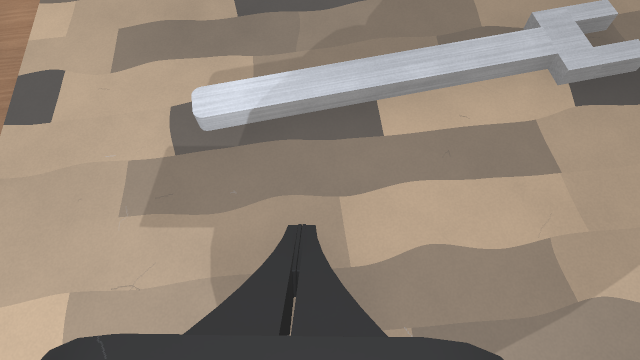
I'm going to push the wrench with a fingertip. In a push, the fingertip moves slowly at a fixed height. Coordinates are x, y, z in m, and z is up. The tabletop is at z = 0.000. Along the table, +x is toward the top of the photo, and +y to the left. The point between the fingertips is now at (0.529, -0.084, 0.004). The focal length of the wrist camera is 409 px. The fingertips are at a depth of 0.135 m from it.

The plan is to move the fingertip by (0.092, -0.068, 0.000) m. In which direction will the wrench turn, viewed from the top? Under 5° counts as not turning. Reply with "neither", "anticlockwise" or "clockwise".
neither

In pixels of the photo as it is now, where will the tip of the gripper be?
(465, 30)

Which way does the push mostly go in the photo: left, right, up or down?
up

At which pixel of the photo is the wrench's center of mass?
(435, 67)

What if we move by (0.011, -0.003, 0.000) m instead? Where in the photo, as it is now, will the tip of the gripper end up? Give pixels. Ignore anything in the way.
(311, 203)

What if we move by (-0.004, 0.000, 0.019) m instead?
(298, 225)
